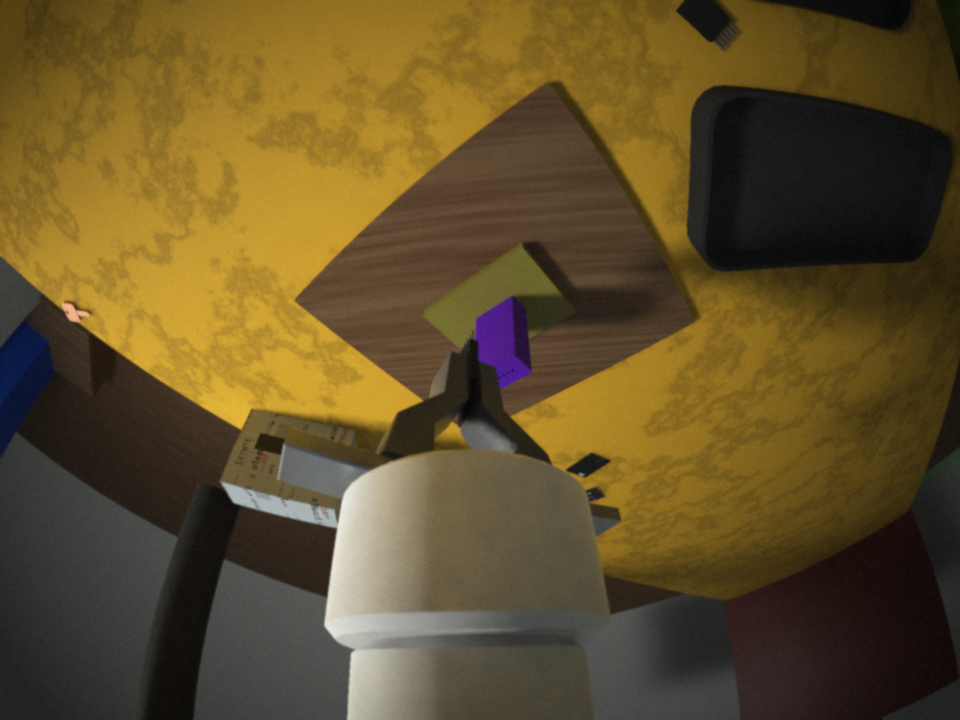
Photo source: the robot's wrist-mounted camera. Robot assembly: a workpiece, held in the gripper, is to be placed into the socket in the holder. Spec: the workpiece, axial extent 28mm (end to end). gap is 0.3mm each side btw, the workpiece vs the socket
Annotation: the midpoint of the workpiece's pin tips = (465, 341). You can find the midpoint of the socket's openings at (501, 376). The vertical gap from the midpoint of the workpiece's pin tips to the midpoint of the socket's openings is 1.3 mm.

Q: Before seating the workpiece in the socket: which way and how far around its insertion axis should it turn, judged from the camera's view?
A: clockwise 23°

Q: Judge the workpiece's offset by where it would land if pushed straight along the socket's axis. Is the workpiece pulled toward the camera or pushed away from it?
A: pulled

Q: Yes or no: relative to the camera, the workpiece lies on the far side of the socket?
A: No

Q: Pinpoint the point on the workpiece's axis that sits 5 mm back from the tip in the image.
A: (465, 349)

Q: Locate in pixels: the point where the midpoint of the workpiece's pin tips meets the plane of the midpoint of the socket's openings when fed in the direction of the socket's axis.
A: (465, 339)
